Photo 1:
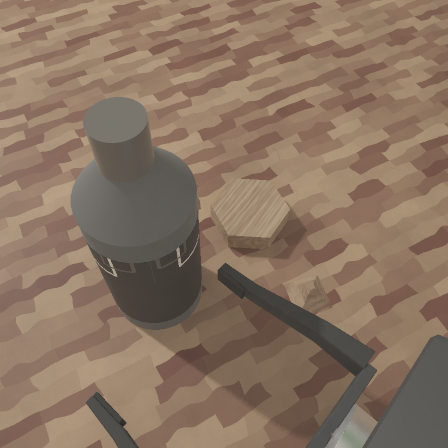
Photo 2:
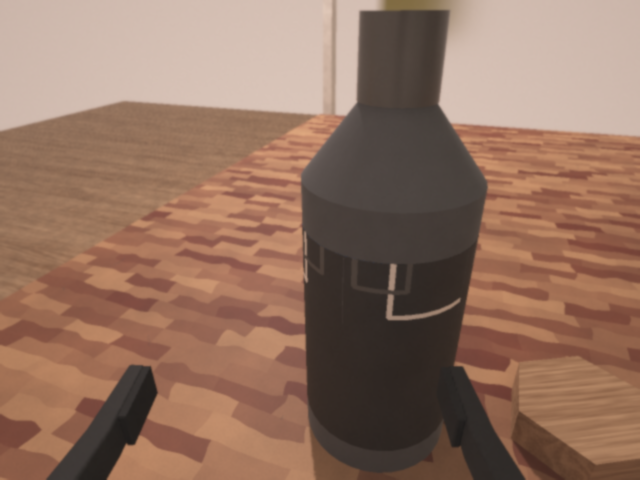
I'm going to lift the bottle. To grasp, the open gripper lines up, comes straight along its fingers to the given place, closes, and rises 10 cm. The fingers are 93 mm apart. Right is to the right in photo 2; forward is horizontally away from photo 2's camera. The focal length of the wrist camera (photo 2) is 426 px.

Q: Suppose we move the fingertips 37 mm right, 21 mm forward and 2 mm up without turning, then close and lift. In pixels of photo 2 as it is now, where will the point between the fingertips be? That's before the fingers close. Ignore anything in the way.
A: [398, 331]

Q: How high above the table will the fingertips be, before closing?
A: 75 mm

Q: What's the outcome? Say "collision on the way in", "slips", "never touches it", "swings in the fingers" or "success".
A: slips

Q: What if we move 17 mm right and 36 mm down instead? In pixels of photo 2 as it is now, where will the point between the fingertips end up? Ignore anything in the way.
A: [345, 449]

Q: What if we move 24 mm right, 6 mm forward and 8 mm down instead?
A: [366, 382]
